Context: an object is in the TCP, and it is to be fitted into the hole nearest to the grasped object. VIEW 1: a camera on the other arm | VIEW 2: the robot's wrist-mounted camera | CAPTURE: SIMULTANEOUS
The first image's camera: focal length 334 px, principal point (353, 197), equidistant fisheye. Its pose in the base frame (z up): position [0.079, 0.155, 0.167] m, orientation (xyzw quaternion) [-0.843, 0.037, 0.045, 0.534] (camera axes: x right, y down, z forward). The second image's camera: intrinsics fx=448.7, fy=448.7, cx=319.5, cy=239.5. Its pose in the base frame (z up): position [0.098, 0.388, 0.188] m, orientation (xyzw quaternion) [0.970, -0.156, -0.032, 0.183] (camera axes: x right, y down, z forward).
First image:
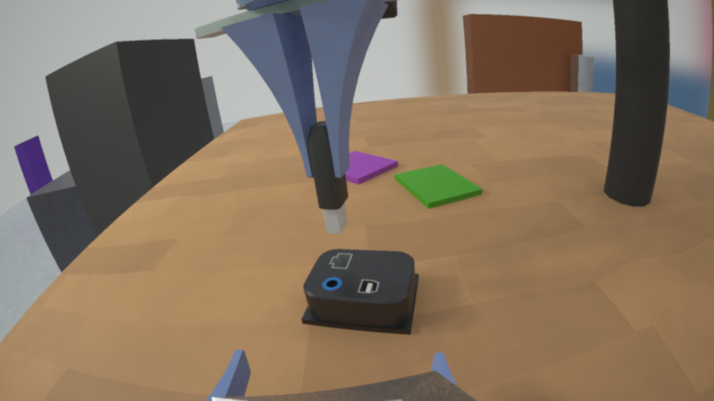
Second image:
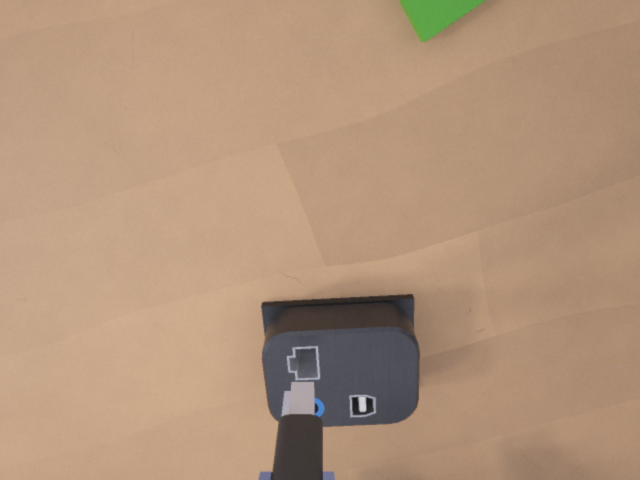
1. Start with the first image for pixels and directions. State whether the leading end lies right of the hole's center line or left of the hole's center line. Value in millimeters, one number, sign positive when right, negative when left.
0.6
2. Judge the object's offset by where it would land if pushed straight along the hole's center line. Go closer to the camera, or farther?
Closer.
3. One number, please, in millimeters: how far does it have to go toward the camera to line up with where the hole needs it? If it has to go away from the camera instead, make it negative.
+2.0 mm
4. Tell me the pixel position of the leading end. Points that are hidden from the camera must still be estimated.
(338, 228)
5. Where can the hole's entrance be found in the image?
(342, 260)
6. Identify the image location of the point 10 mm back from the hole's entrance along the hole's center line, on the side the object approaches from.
(339, 245)
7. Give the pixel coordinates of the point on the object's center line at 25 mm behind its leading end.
(331, 183)
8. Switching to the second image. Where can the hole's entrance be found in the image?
(306, 363)
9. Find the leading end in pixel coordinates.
(303, 397)
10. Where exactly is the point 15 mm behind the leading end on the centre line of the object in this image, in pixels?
(301, 436)
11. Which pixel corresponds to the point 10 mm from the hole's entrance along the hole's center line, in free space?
(305, 383)
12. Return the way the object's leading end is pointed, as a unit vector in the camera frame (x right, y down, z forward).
[0.01, -0.37, 0.93]
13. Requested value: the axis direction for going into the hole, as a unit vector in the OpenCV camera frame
[0.01, -0.37, 0.93]
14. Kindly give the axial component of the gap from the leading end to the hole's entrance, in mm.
19.0
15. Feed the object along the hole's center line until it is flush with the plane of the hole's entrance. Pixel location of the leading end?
(305, 358)
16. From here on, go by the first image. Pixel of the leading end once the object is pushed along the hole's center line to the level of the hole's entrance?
(343, 258)
